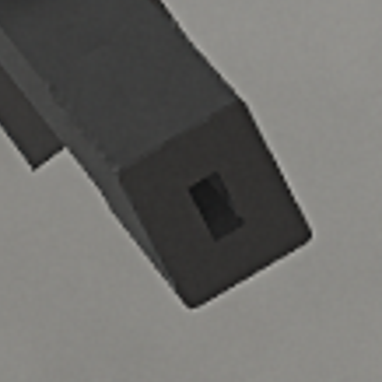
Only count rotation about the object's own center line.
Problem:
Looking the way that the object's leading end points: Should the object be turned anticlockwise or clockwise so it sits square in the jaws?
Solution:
Clockwise
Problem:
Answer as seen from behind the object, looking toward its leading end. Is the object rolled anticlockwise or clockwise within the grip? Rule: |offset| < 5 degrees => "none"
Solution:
Anticlockwise
